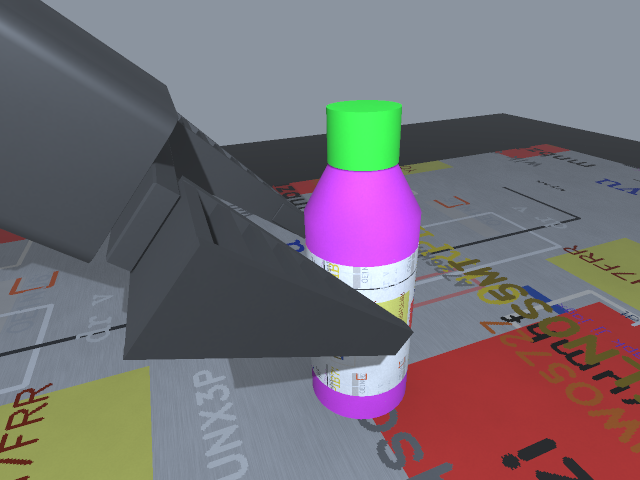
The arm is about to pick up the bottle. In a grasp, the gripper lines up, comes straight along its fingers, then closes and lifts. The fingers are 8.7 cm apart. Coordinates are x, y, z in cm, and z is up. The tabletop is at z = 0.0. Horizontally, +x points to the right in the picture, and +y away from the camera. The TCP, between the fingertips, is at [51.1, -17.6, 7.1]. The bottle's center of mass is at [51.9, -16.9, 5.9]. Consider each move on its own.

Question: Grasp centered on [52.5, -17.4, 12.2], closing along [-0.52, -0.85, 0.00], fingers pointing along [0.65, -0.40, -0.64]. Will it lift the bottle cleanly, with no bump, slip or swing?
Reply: Yes.

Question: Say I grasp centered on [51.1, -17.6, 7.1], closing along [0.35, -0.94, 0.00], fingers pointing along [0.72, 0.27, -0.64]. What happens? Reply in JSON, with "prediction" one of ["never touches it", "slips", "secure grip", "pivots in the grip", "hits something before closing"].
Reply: {"prediction": "secure grip"}

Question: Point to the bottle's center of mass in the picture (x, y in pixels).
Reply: [360, 284]

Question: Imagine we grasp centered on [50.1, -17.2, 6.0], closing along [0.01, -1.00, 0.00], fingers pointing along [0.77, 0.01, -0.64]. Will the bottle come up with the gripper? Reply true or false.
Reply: false

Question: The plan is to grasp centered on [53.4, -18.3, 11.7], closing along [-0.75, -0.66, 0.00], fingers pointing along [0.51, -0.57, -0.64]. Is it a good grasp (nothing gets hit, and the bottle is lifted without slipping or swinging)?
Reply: Yes.

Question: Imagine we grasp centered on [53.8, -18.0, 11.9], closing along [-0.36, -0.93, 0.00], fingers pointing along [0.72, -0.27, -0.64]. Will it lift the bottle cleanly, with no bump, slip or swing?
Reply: Yes

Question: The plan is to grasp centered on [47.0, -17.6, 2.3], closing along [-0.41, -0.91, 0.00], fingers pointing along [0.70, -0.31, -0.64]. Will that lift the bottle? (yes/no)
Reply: no

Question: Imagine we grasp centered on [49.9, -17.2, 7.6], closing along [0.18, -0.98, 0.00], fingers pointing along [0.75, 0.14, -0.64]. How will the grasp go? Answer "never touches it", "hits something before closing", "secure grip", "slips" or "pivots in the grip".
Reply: slips

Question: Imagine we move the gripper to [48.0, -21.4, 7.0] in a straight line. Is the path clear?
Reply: Yes

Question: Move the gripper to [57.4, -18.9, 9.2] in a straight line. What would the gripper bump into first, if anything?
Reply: The bottle

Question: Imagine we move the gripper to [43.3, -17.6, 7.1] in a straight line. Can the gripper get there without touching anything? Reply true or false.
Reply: true

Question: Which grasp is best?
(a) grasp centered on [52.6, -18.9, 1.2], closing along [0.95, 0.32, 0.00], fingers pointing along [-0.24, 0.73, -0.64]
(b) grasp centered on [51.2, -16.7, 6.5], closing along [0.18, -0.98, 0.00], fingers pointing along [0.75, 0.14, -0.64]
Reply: (b)

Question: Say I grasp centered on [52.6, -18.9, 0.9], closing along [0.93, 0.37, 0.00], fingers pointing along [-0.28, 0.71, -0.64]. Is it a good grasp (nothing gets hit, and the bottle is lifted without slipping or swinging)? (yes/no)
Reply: no

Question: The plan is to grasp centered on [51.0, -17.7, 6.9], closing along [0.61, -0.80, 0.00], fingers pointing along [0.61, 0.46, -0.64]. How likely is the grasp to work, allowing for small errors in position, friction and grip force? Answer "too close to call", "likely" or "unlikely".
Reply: too close to call
